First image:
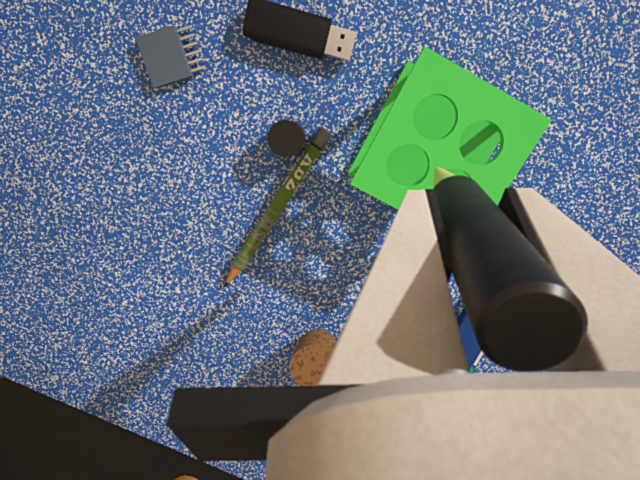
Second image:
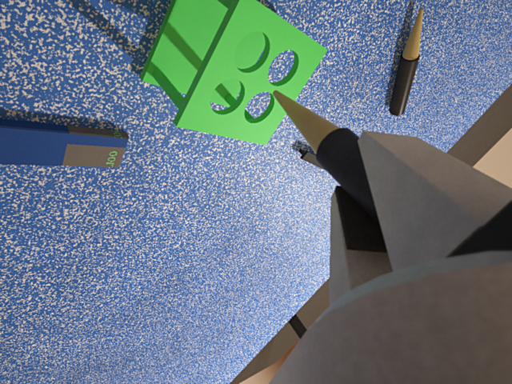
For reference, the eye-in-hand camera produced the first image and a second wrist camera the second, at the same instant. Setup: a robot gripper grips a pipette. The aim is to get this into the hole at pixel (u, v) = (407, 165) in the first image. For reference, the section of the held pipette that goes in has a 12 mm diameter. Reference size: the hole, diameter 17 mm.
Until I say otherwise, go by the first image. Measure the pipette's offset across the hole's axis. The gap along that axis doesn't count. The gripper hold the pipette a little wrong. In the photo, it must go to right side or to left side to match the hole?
Left side
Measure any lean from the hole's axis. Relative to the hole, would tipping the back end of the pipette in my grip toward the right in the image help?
Yes
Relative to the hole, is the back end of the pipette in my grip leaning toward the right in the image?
No
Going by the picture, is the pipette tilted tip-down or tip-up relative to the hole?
tip-up
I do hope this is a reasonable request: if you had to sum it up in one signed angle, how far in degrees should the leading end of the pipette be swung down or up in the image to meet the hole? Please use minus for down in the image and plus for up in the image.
-6°
